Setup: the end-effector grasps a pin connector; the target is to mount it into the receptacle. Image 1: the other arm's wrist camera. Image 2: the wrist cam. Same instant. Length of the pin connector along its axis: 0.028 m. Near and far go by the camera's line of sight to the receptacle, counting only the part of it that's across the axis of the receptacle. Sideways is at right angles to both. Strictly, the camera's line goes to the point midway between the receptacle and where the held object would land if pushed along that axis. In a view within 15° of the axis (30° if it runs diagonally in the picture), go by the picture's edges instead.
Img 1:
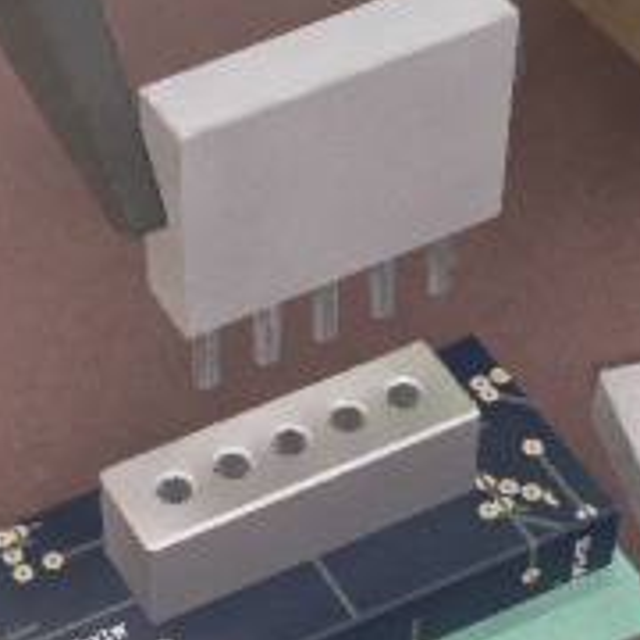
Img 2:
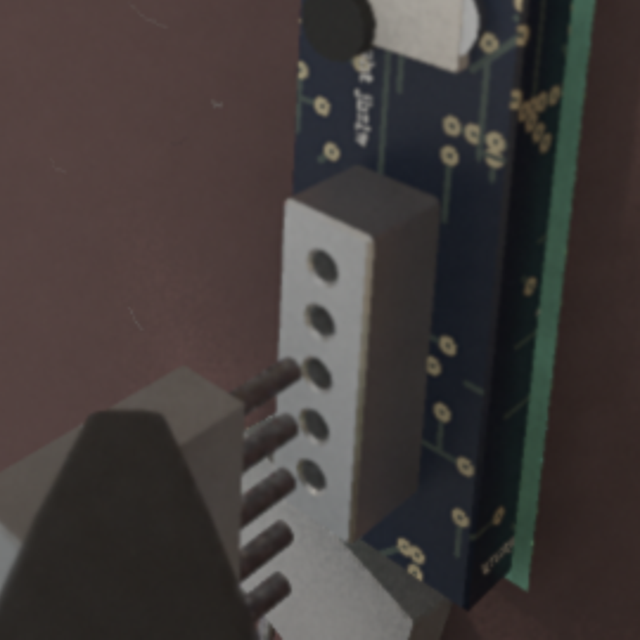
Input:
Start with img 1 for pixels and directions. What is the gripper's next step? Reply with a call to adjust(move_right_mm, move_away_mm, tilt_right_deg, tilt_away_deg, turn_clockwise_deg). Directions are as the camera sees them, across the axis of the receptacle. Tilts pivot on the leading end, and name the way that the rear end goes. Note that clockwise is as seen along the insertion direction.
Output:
adjust(-2.4, -4.9, 0, 0, 0)
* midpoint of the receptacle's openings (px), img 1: [290, 439]
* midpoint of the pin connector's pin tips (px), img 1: [323, 331]
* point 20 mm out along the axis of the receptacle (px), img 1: [292, 257]
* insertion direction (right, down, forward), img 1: [0.10, 0.66, 0.74]
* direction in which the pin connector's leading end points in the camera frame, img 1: [0.10, 0.66, 0.74]
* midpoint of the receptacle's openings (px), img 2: [316, 375]
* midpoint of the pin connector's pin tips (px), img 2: [286, 479]
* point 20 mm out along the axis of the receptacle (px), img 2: [141, 490]
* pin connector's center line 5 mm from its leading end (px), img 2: [244, 510]
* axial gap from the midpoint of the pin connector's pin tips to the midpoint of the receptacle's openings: 0.7 cm
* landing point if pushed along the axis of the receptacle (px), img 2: [343, 438]
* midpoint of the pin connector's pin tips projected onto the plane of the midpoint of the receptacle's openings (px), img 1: [321, 393]
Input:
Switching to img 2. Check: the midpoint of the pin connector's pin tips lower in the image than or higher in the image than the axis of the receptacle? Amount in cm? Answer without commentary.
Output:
0.5 cm lower
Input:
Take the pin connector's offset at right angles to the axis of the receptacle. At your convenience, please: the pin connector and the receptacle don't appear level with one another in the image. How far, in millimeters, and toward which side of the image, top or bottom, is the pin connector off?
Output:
Toward the bottom, 5 mm
